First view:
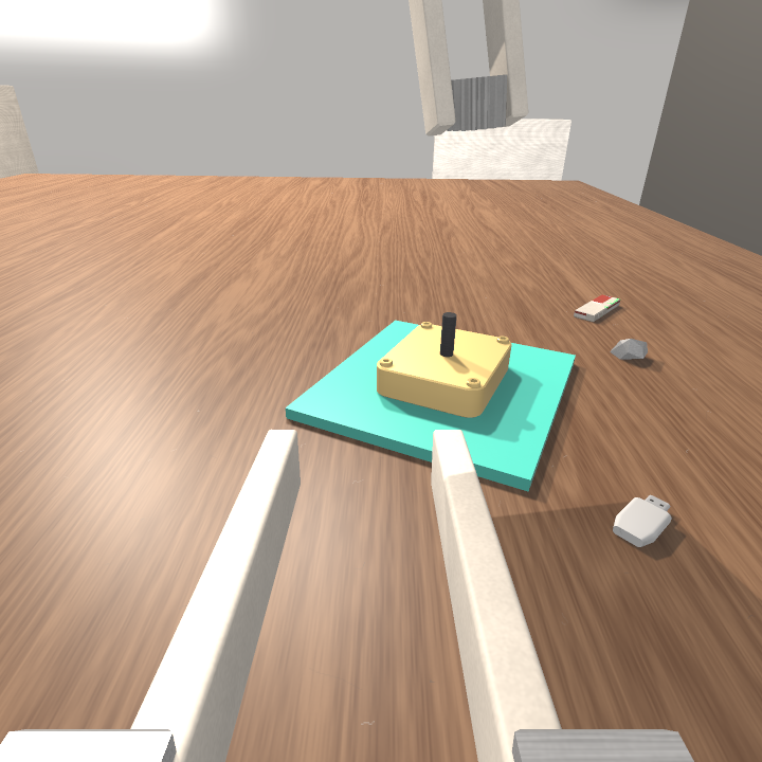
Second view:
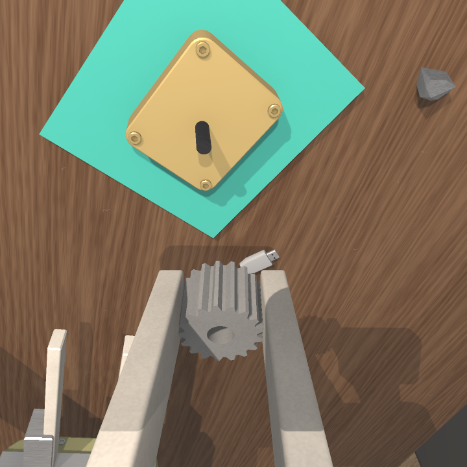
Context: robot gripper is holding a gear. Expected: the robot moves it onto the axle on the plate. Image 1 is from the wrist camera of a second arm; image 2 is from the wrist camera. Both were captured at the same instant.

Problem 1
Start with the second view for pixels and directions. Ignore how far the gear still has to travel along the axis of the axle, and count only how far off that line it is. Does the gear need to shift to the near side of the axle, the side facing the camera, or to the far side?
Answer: near
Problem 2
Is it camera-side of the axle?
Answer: No.
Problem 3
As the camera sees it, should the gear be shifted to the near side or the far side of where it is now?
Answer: the near side
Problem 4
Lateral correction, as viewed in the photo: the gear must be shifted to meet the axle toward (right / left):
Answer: Left
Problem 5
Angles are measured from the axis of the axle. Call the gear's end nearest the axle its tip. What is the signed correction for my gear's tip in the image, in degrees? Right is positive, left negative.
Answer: -6°
